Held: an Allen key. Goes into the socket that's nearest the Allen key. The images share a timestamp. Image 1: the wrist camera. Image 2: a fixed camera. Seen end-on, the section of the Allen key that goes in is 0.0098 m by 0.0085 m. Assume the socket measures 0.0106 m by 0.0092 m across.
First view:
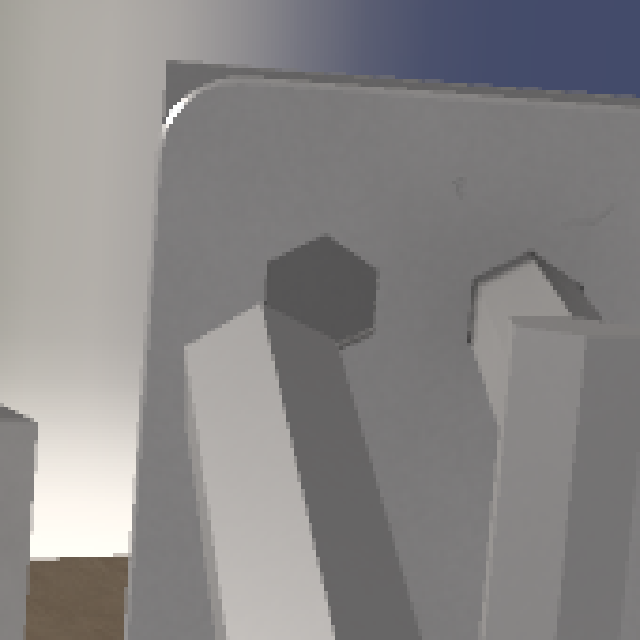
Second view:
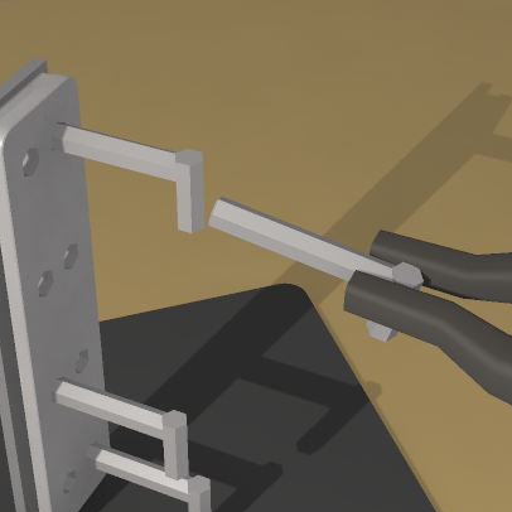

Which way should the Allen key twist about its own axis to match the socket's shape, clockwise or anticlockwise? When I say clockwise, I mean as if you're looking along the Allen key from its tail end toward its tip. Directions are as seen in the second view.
Clockwise
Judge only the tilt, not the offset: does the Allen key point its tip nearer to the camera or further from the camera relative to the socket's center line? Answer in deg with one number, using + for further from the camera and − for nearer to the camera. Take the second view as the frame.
-16
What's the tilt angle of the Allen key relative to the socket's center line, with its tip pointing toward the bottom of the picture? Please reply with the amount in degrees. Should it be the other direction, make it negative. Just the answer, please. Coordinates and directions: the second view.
-7
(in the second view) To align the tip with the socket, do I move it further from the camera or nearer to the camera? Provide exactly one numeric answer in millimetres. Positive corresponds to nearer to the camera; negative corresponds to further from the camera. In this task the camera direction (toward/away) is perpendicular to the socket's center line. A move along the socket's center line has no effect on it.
-3.5
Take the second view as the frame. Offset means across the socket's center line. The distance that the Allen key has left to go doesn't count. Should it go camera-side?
No.
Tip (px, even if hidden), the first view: (260, 379)
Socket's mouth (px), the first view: (320, 298)
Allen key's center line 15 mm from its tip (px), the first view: (284, 497)
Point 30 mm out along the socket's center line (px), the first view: (312, 345)
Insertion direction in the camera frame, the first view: [0.04, -0.17, 0.98]
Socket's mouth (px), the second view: (31, 162)
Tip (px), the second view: (213, 210)
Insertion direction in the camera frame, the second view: [-0.89, -0.27, 0.38]
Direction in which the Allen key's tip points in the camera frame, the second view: [-0.92, -0.38, 0.10]
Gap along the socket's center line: 65.8 mm
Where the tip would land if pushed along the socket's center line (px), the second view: (26, 159)
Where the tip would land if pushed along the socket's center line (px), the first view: (293, 265)
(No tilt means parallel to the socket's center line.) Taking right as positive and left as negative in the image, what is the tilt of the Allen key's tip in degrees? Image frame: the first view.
-7°
